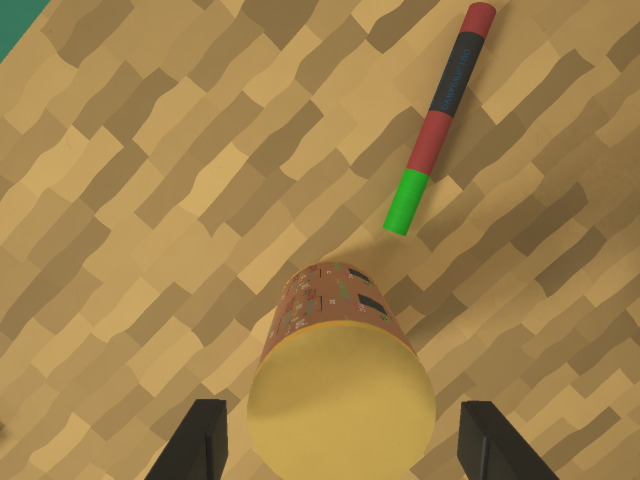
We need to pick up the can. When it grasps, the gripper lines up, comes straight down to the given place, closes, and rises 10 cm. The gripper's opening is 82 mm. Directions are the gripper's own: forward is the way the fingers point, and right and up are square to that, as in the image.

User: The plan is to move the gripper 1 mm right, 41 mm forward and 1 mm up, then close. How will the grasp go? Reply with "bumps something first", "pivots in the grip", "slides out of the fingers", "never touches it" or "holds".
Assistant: holds

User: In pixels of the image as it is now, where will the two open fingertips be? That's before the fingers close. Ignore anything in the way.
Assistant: (251, 364) and (426, 365)
